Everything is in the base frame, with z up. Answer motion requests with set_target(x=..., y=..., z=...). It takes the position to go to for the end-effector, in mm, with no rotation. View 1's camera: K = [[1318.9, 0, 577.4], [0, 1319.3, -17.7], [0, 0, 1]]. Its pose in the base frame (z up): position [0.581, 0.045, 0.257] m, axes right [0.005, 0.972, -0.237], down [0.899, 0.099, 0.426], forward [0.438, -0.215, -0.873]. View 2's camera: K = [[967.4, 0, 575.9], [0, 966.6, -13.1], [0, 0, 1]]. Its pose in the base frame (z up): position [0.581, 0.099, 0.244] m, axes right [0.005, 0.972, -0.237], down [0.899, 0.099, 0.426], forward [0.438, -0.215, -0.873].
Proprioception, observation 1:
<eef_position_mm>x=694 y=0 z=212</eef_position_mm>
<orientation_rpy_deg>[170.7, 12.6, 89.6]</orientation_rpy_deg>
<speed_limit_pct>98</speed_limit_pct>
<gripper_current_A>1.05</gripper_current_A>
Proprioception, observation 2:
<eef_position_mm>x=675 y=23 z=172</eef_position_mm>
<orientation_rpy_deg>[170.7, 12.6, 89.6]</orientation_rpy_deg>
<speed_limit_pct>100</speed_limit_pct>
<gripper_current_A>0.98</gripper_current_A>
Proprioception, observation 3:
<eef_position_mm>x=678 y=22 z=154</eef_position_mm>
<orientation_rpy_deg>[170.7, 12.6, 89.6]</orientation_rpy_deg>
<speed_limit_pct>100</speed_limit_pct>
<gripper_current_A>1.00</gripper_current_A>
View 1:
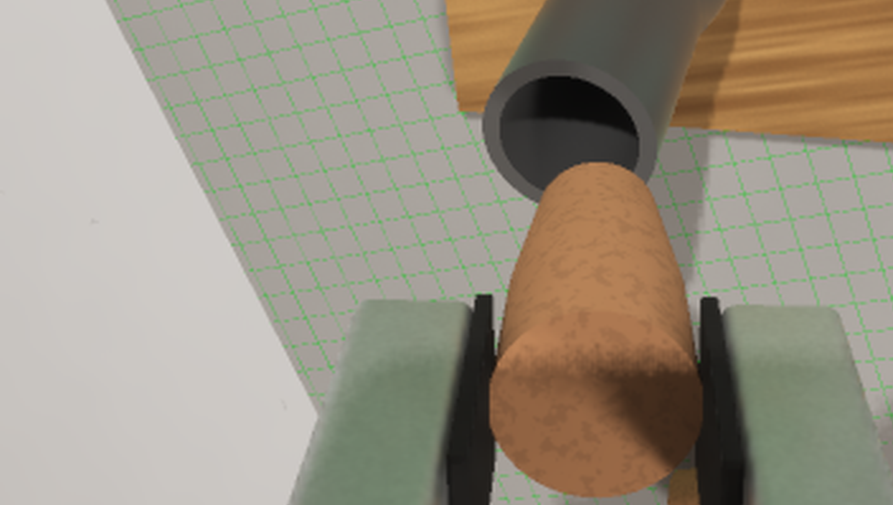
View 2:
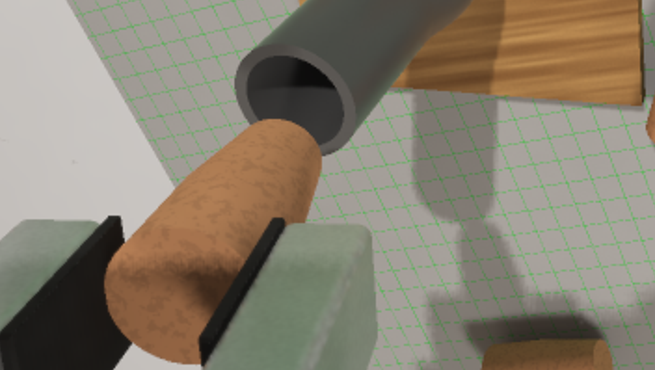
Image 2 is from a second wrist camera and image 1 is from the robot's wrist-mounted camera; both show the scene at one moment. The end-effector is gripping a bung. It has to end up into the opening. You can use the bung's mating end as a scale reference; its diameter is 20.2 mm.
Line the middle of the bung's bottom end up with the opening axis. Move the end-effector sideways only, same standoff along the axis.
set_target(x=682, y=13, z=154)
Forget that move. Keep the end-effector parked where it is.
set_target(x=678, y=22, z=154)
